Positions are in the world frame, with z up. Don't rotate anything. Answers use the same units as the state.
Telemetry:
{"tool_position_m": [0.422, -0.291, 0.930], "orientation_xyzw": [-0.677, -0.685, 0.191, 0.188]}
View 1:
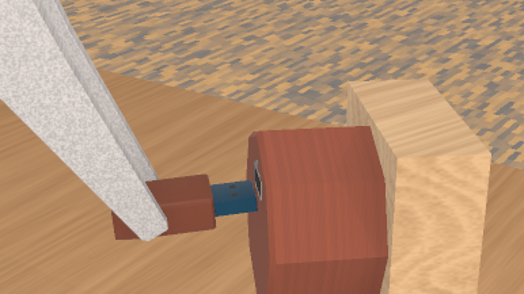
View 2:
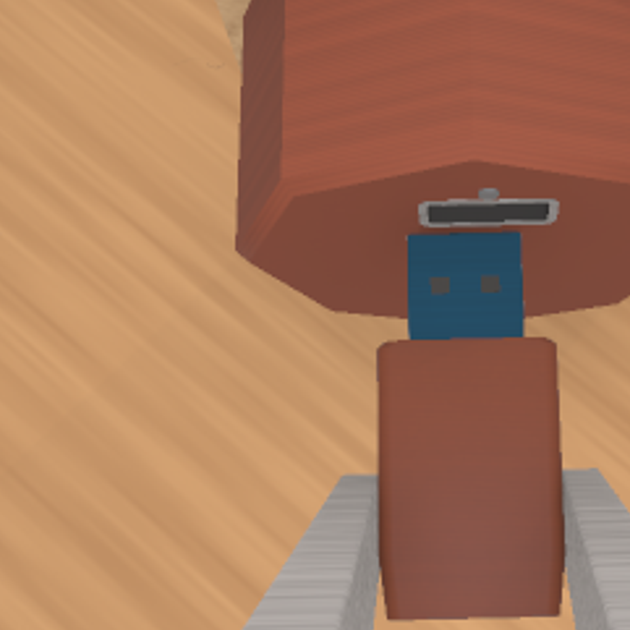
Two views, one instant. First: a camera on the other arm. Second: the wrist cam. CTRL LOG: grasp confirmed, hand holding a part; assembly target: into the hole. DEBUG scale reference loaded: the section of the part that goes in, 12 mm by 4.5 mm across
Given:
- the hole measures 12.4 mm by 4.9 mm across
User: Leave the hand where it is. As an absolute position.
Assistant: [0.422, -0.291, 0.930]
